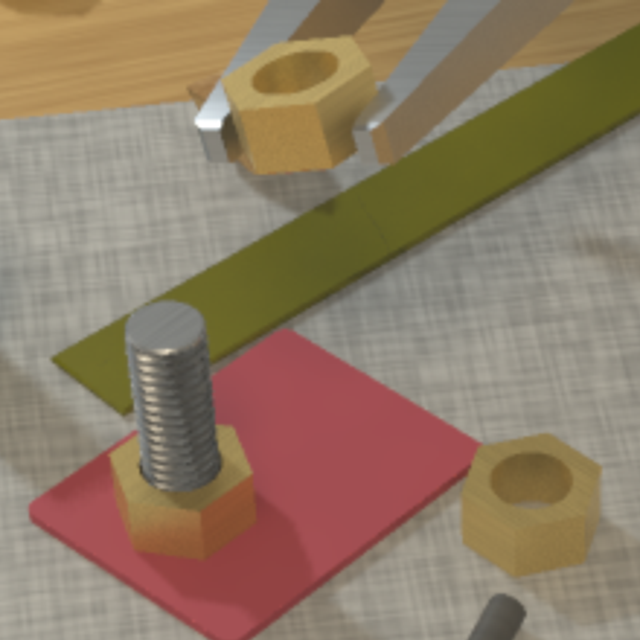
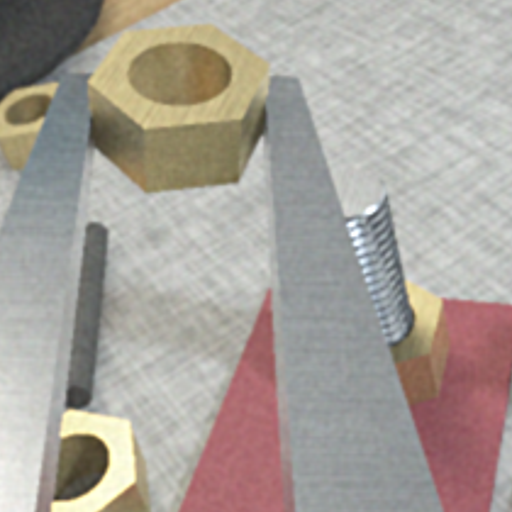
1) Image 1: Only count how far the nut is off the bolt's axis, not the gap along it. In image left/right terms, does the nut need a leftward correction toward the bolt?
Yes

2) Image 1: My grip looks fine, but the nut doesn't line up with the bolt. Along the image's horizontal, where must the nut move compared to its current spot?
To the left of it.

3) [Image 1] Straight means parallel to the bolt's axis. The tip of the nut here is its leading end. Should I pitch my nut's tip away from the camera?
Yes.

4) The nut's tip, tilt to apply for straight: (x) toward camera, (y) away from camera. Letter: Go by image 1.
y

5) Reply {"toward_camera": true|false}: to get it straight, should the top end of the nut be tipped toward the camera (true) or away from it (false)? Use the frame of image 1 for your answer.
{"toward_camera": true}

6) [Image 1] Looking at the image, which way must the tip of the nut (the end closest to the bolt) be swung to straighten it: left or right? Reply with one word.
left

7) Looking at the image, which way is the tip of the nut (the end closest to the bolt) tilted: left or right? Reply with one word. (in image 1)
right

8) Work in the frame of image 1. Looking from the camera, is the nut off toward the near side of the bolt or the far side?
Far side

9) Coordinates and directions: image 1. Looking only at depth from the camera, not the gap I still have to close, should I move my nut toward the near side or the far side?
Toward the near side.
